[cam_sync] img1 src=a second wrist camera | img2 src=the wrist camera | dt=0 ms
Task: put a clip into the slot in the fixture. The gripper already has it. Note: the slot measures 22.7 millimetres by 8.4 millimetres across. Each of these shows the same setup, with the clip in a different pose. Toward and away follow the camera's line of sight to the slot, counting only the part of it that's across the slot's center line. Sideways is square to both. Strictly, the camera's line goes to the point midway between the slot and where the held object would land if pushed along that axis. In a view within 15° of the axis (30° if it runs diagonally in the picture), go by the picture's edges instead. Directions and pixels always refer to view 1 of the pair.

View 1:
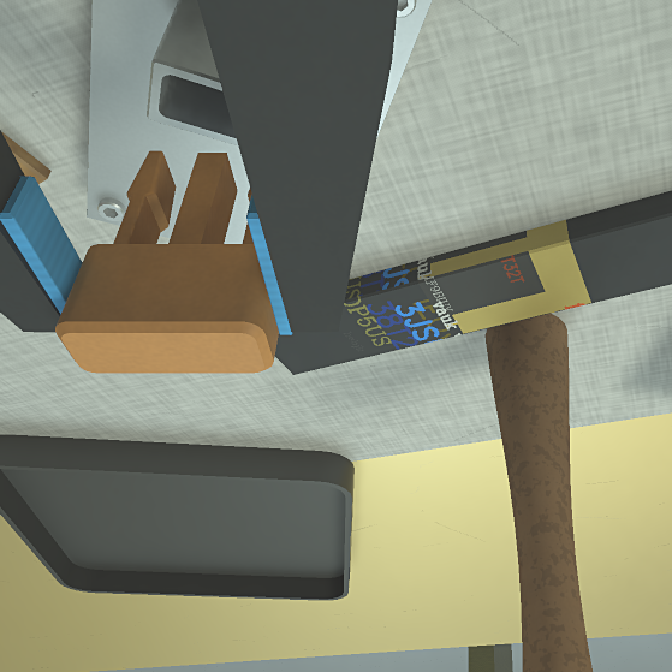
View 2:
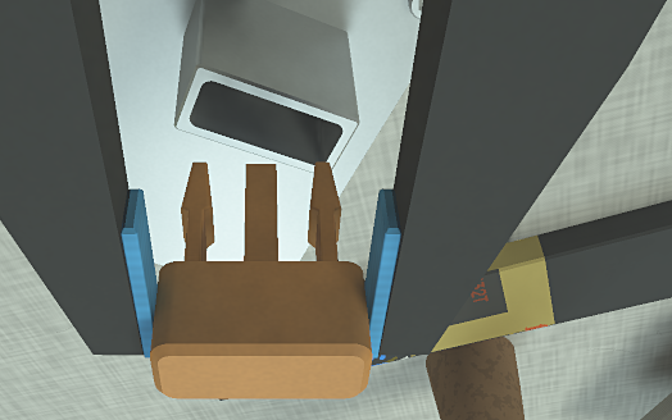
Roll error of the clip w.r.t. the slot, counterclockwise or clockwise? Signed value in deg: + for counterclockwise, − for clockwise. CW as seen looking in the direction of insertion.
+22
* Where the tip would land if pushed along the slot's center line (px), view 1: (230, 128)
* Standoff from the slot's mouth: 10.5 mm

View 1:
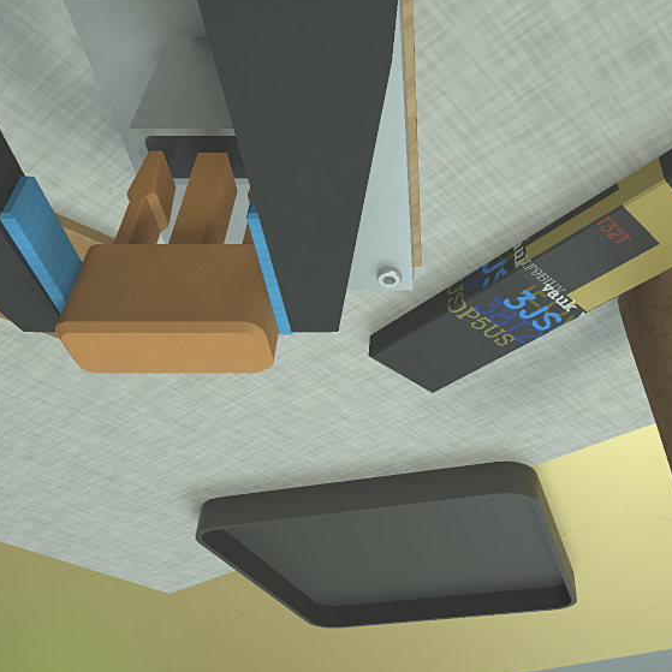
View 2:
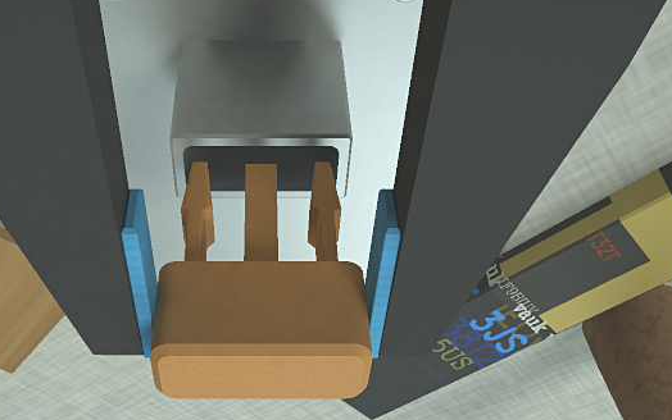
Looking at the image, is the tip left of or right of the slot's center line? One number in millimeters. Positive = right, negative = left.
0.0
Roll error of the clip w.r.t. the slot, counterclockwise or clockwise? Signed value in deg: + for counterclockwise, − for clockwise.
0
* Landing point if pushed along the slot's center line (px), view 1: (222, 157)
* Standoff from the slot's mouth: 3.0 mm
